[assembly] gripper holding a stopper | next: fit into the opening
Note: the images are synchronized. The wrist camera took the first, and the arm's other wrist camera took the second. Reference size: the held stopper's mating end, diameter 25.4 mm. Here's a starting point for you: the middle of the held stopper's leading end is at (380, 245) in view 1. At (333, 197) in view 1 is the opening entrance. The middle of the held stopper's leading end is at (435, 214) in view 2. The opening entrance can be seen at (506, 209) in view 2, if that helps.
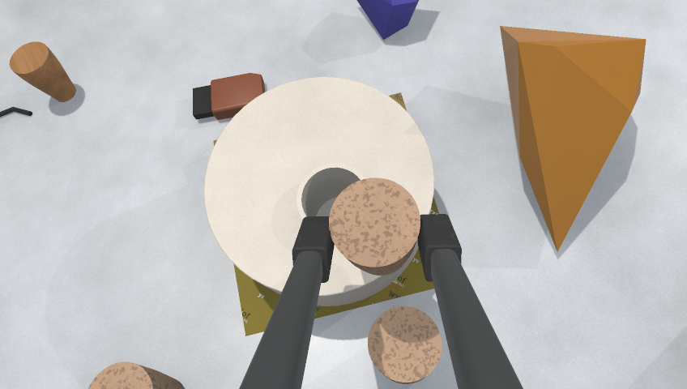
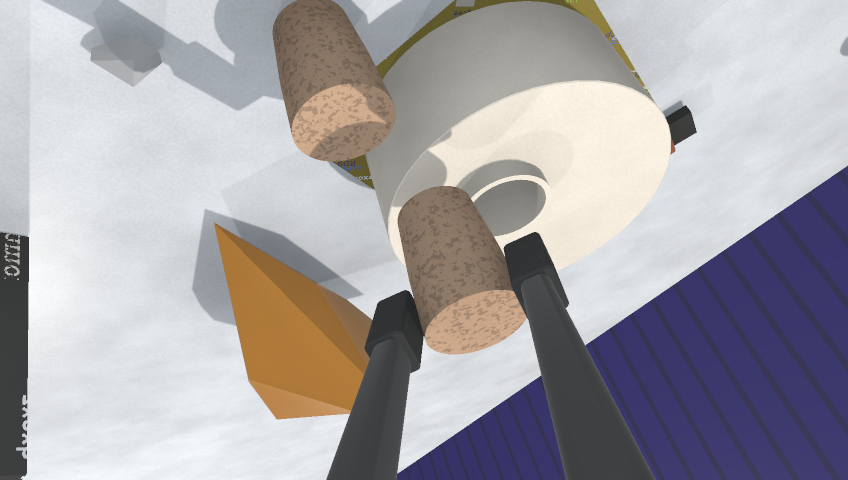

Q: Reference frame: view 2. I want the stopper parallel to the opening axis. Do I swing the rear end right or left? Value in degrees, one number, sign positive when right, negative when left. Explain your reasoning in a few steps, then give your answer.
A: Leading end at (435, 214)
30 mm back along its center line: (468, 298)
If it were straight, that would be at (465, 301)
The difference has a component of 3.2 px right
At about 3.95 px/mm, that's 3.2 / 3.95 = 0.8 mm
Its rear end leans asin(0.8 / 30) = 2° that way, so its leading end points left
=> -2

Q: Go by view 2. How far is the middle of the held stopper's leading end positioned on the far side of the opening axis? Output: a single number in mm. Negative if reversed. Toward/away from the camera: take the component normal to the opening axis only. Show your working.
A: View 2: leading end at (435, 214), opening at (506, 209)
View 1: leading end at (380, 245), opening at (333, 197)
Let g be the gap along the axis, d the offset away from view 2's camera, and s the offset to the right in view 2
s ≈ -20.0 mm
In view 2 it looks -7.0 mm out along the axis: 0.8 g + 0.59 d + 0.04 s = -7.0
In view 1 it looks -22.0 mm out along the axis: 0.32 g + 0.86 d + 0.4 s = -22.0
Solving: g = 5.9 mm, d = -18.5 mm
=> -18.5

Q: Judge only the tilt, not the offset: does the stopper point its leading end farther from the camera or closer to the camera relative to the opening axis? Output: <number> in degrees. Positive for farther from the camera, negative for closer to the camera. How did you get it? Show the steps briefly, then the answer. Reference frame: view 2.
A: Leading end at (435, 214)
30 mm back along its center line: (468, 298)
If it were straight, that would be at (465, 301)
The difference has a component of 1.6 px closer to the camera
At about 2.01 px/mm, that's 1.6 / 2.01 = 0.8 mm
Its rear end leans asin(0.8 / 30) = 2° that way, so its leading end points farther from the camera
=> +2
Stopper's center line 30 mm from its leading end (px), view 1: (375, 227)
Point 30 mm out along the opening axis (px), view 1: (324, 170)
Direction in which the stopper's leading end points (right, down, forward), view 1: [0.12, 0.29, 0.95]
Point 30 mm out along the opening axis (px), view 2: (541, 287)
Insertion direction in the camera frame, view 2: [-0.25, -0.76, 0.60]
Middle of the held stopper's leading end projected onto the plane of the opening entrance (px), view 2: (429, 199)
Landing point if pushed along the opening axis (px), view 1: (380, 248)

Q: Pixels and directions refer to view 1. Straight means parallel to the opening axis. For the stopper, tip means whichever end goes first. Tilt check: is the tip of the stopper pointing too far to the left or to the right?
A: right

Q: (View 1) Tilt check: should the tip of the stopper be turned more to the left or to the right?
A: left
